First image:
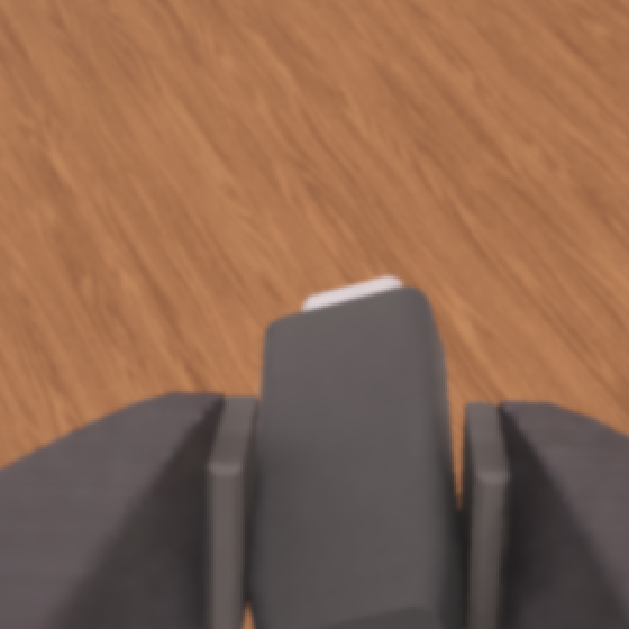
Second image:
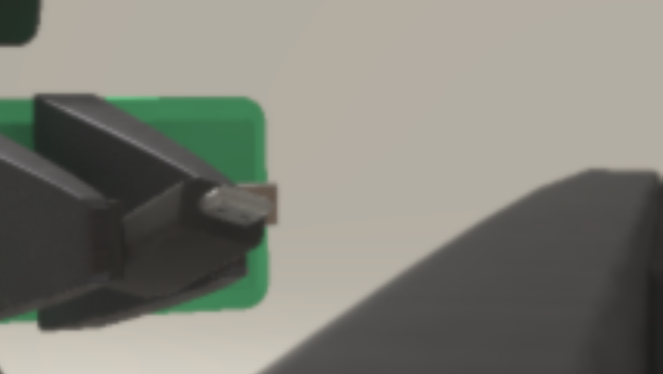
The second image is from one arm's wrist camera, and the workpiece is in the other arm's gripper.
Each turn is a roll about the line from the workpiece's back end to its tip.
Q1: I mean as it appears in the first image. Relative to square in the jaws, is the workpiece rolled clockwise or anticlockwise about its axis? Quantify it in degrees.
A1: 17° anticlockwise
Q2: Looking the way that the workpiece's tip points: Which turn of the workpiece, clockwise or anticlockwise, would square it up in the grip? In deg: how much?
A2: 17° clockwise
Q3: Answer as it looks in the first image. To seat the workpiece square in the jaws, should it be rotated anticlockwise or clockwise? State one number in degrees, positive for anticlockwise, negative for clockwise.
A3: -17
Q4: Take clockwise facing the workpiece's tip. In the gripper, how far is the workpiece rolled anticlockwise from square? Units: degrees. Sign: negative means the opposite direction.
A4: -17
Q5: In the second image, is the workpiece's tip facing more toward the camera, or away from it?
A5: toward
